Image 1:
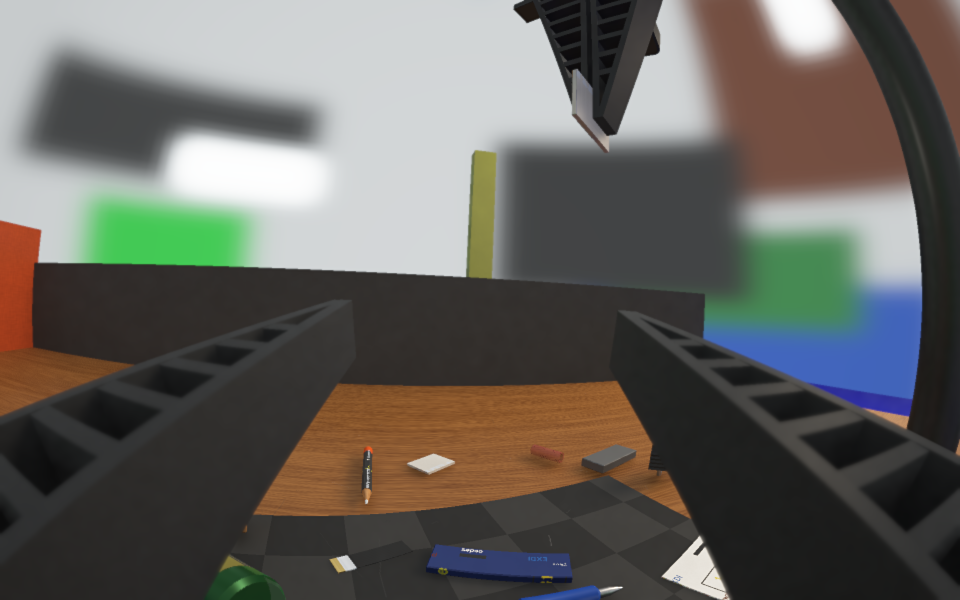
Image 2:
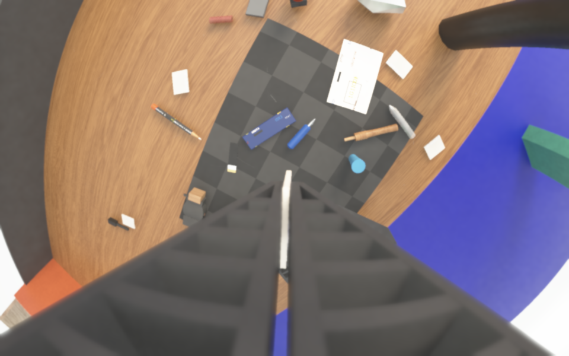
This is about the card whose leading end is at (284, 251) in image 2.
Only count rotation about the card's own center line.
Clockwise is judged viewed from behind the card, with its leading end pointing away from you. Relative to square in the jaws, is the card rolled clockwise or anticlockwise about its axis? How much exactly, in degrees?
2° clockwise
